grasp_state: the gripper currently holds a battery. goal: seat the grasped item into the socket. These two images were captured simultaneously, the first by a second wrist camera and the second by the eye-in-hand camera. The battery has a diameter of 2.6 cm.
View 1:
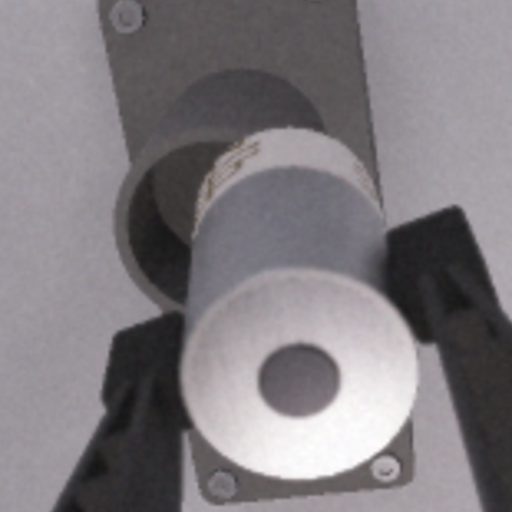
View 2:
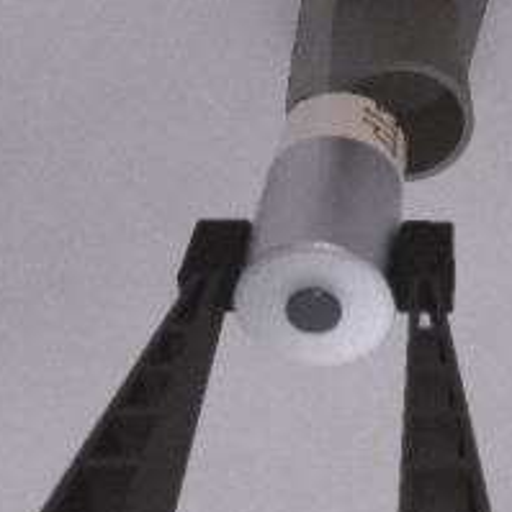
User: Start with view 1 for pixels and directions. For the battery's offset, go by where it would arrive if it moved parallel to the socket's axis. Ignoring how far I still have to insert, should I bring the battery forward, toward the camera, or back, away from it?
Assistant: I should bring it back.

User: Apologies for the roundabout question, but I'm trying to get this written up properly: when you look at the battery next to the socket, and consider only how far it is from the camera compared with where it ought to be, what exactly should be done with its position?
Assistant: Move it farther from the camera

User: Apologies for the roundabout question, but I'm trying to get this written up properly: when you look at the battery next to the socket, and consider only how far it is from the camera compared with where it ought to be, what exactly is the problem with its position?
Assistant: It's too close to the camera

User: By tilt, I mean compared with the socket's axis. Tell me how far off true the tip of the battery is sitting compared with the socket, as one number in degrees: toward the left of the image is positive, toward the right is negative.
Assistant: 6°

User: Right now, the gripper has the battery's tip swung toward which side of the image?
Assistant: Left

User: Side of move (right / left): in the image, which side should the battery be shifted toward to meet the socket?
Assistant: Left

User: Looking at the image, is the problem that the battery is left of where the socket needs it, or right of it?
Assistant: It's right of it.

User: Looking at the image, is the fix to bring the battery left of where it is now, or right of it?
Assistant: The fix is to bring it left.

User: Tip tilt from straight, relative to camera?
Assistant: 2° toward the camera.
